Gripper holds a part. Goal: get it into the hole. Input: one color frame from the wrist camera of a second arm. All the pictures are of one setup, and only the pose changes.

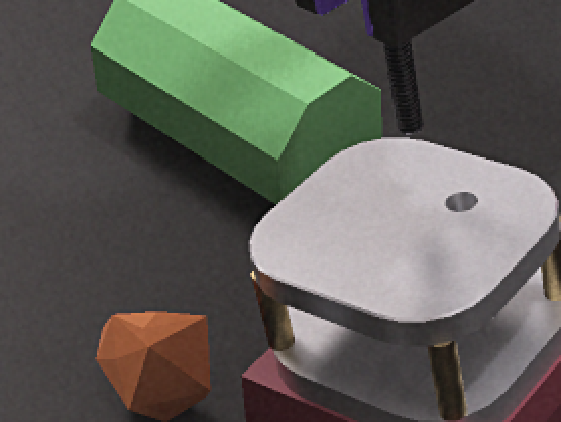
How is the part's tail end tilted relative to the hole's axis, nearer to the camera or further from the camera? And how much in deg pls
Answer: Nearer, 3°
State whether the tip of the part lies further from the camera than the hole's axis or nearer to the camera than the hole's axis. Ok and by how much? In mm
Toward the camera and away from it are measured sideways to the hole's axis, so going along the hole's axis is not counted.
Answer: Further, 6.2 mm
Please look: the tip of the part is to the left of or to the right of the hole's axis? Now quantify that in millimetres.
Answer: Left, 7.0 mm
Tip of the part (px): (410, 127)
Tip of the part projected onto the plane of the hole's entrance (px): (420, 188)
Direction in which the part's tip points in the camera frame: [0.14, 0.84, 0.53]

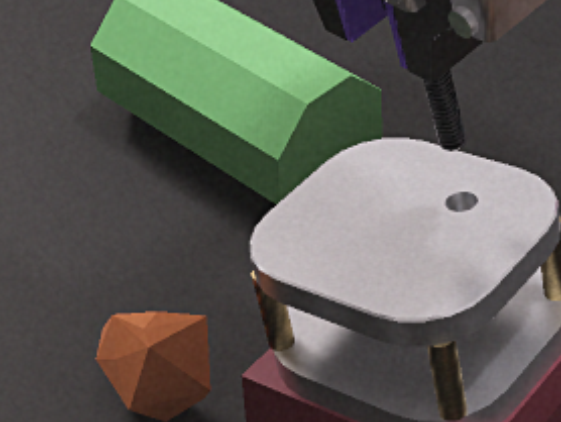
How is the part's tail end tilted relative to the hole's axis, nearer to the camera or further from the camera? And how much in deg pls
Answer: Nearer, 7°
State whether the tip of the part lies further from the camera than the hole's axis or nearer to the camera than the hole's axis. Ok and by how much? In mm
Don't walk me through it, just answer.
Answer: Nearer, 3.7 mm
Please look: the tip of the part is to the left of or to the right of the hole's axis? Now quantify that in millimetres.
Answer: Right, 0.2 mm
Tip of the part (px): (453, 142)
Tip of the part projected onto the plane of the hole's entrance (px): (464, 213)
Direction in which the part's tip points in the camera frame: [0.22, 0.78, 0.59]

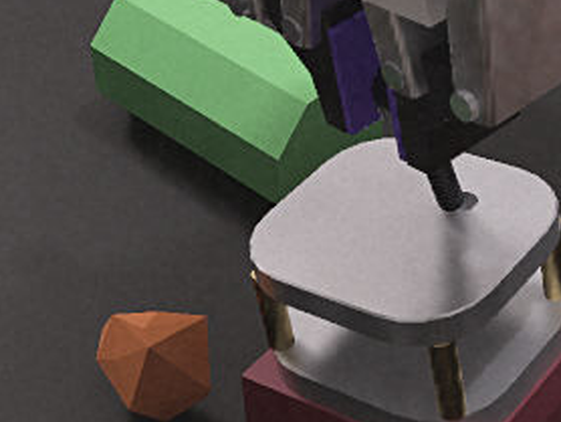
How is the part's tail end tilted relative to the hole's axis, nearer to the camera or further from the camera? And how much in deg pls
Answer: Nearer, 20°
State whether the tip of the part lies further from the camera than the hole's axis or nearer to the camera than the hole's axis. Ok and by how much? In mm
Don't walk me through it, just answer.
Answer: Nearer, 1.8 mm
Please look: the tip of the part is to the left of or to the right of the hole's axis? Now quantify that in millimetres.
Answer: Left, 1.8 mm
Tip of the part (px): (451, 201)
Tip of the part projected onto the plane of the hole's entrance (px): (452, 208)
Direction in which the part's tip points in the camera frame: [0.25, 0.61, 0.75]

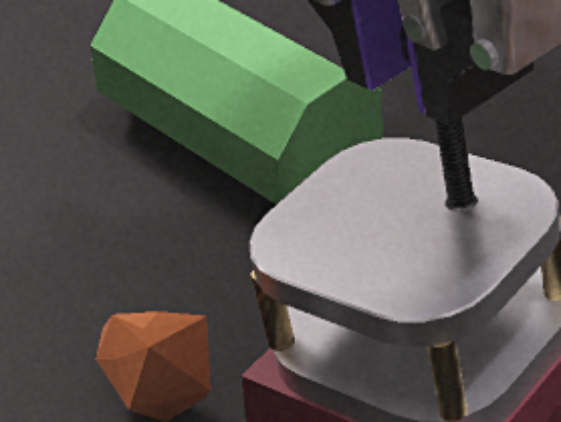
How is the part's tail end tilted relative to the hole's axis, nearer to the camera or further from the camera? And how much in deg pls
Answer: 0°
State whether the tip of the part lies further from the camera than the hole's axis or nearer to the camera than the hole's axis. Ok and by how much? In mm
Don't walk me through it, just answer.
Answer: 0.0 mm
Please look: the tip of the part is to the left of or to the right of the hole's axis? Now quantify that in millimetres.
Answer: 0.0 mm
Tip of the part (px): (461, 201)
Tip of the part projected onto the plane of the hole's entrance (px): (461, 201)
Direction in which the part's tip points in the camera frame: [0.16, 0.86, 0.49]

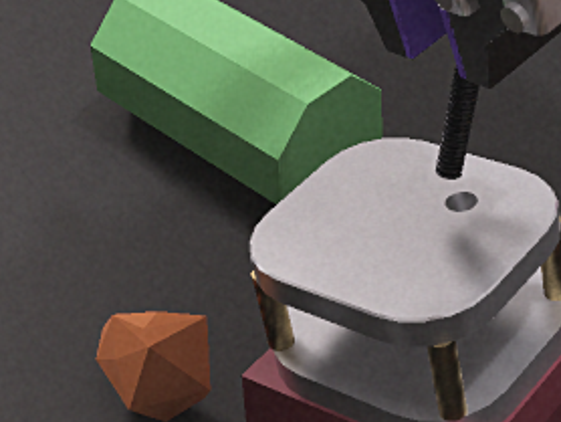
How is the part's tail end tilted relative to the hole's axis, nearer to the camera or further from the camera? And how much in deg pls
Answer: Further, 6°
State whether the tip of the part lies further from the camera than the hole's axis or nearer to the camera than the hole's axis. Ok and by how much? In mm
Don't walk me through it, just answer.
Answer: Nearer, 1.3 mm
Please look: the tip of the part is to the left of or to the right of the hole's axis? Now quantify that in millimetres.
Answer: Left, 1.5 mm
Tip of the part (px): (448, 173)
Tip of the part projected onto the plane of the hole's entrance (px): (453, 207)
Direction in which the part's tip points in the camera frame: [-0.15, 0.91, 0.40]

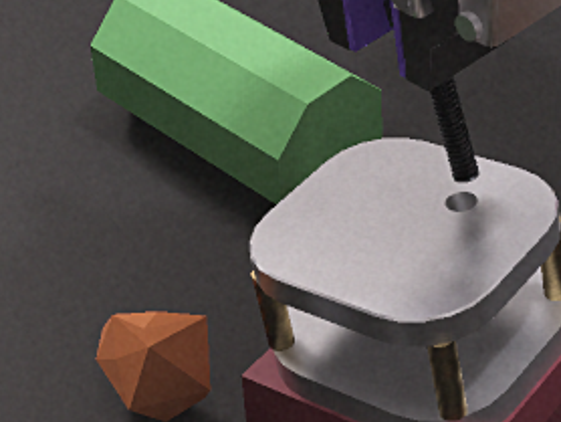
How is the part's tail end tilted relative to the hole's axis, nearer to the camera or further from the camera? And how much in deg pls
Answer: Further, 8°
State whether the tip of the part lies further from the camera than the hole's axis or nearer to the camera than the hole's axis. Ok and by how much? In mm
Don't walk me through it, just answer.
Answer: Further, 1.2 mm
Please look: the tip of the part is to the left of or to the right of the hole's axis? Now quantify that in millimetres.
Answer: Right, 1.6 mm
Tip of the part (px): (466, 176)
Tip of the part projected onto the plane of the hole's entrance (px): (469, 196)
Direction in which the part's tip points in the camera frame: [0.26, 0.90, 0.35]

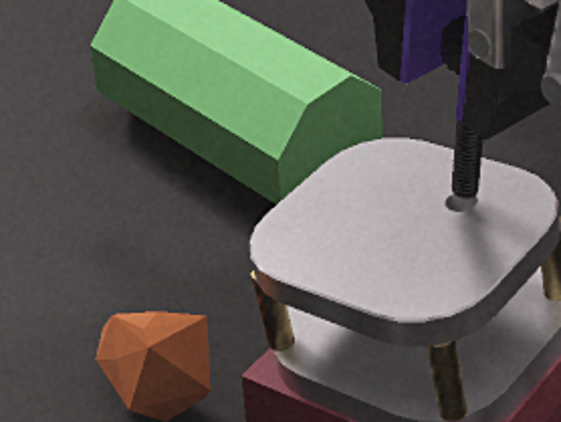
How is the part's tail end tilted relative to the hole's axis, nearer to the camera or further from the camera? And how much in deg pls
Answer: Nearer, 11°
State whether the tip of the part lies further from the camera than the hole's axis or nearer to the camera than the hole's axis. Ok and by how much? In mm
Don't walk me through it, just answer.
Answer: Nearer, 0.7 mm
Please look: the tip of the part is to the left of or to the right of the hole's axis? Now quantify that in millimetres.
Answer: Right, 0.9 mm
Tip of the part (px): (464, 190)
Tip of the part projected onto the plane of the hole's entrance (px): (466, 203)
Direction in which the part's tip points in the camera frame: [-0.01, 0.76, 0.65]

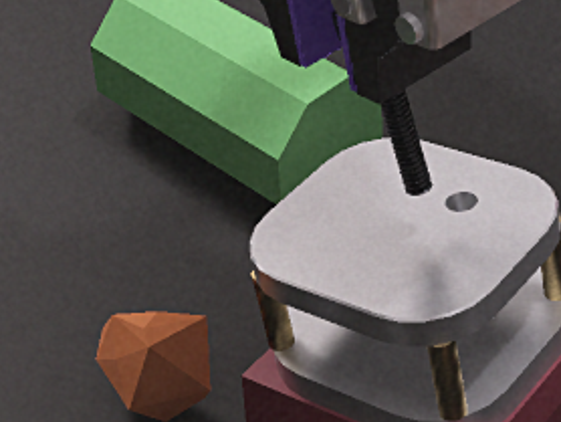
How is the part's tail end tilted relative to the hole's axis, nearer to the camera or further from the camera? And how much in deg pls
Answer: Further, 4°
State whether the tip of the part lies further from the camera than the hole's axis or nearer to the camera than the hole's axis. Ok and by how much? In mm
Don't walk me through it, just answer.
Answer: Nearer, 6.9 mm
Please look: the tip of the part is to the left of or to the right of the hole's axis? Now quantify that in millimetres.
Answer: Left, 7.0 mm
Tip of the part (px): (419, 188)
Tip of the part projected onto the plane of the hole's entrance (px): (426, 230)
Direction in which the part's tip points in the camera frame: [0.26, 0.87, 0.42]
